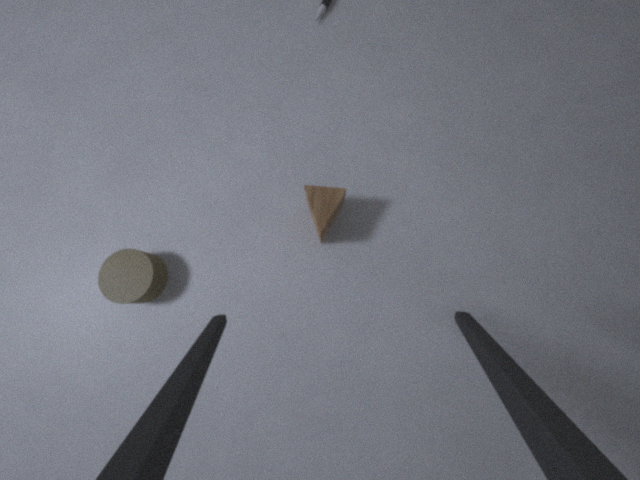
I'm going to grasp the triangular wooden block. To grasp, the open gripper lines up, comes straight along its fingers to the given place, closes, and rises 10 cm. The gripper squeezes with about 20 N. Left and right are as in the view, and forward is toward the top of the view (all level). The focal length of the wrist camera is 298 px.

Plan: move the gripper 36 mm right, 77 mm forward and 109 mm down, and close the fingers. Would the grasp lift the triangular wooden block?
No

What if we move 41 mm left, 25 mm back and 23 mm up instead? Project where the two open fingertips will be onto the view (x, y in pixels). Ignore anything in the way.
(58, 409) and (354, 406)

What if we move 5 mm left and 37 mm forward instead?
(220, 226) and (434, 222)
